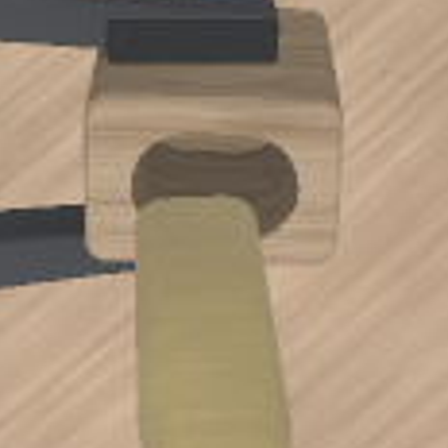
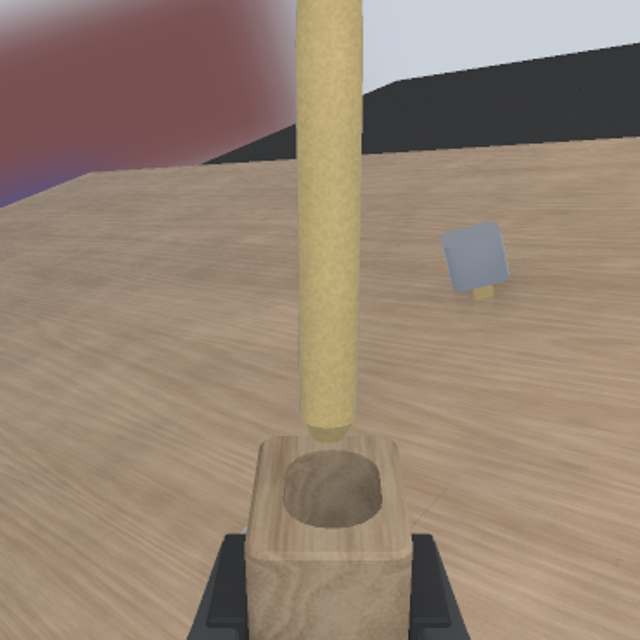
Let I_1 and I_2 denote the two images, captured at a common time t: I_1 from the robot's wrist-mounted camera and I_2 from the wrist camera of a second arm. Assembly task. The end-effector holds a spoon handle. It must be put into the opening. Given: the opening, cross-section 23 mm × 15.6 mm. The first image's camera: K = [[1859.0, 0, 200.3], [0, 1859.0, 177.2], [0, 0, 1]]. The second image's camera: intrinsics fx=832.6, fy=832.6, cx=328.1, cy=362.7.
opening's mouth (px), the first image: (214, 187)
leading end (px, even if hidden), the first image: (194, 215)
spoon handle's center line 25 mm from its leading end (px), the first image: (202, 296)
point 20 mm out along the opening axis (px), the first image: (213, 246)
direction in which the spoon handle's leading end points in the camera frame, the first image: [-0.04, -0.37, 0.93]
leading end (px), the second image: (327, 429)
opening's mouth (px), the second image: (332, 486)
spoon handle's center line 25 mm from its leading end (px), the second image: (327, 269)
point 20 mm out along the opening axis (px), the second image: (332, 373)
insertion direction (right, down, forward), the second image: [0.00, 0.91, 0.41]
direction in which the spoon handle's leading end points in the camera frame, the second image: [0.00, 0.93, 0.36]
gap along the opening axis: 12 mm
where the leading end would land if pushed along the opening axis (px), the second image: (327, 495)
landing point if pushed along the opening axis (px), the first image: (195, 181)
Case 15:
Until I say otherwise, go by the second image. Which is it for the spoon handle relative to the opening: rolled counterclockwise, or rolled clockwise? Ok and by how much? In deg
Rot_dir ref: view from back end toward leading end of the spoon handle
counterclockwise, 3°
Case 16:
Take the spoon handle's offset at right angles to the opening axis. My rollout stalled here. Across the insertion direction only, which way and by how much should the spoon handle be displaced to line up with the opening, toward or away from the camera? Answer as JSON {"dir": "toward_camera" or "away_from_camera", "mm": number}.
{"dir": "away_from_camera", "mm": 3}
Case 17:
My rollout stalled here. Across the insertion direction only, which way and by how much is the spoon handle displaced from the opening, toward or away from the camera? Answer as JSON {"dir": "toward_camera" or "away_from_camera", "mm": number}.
{"dir": "toward_camera", "mm": 3}
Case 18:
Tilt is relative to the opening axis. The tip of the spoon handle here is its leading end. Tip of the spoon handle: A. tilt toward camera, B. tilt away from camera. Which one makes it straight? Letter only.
B
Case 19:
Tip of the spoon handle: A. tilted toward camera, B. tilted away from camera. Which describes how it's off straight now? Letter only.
A
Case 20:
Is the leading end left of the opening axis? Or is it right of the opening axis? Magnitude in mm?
left, 1 mm
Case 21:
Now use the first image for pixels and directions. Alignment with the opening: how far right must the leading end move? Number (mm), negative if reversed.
+3
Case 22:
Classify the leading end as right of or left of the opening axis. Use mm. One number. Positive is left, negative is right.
+3
